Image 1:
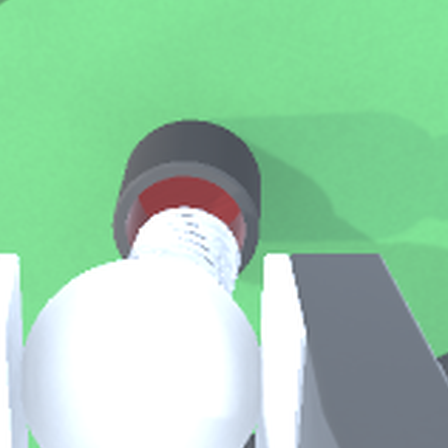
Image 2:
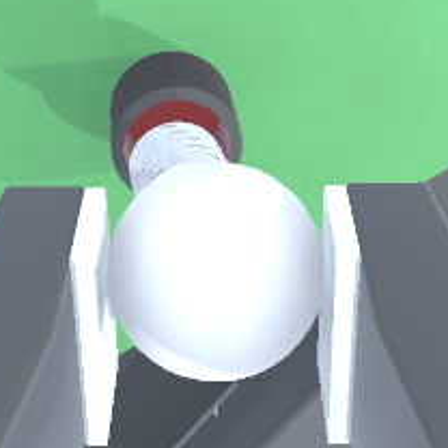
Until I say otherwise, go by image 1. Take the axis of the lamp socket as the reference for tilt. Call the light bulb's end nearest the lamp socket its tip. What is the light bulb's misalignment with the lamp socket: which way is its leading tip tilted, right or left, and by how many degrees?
Right, 6 degrees
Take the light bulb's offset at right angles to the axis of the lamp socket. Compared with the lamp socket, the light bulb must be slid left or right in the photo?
Left
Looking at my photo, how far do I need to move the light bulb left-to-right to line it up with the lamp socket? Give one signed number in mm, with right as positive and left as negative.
-1 mm
